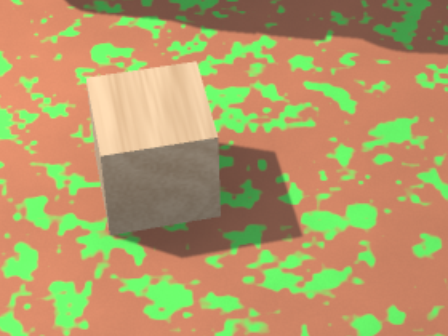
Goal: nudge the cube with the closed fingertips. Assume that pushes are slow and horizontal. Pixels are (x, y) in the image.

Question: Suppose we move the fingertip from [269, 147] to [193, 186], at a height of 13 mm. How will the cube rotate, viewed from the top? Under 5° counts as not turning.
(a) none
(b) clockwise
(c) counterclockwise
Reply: b
